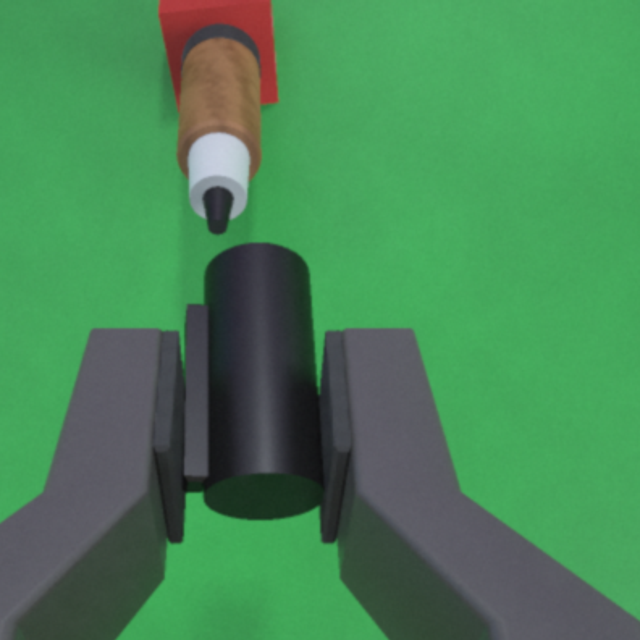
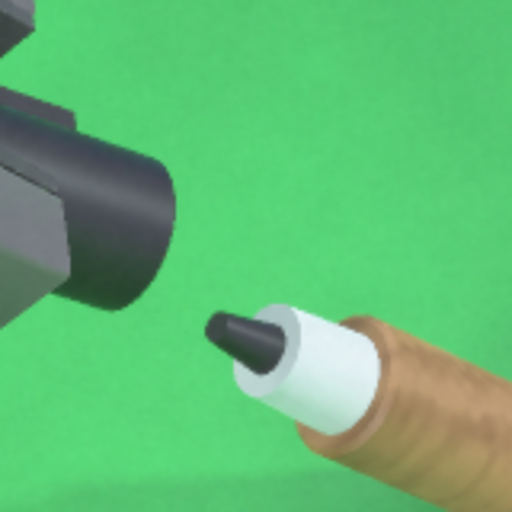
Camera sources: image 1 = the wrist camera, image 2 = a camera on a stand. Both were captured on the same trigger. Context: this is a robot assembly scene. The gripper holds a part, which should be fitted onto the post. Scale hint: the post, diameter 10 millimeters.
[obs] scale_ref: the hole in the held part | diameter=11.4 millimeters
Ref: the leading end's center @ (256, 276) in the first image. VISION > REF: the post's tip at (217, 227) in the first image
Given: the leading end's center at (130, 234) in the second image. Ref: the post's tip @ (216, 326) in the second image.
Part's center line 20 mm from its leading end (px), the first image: (261, 412)
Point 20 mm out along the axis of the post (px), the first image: (215, 325)
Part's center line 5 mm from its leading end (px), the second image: (82, 218)
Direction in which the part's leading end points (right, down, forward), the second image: [0.83, 0.33, 0.45]
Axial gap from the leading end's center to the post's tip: 21 mm
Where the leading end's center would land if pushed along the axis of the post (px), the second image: (306, 316)
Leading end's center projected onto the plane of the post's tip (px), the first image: (255, 170)
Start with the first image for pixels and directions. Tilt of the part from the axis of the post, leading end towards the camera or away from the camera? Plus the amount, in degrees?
7 degrees towards
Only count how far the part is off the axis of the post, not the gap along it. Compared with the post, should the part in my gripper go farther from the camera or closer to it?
It should go farther from the camera.
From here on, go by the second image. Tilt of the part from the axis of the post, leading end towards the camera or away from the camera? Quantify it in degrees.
4 degrees towards
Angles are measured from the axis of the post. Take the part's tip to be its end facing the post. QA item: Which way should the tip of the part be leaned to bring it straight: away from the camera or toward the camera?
The tip should be leaned 4° away from the camera.
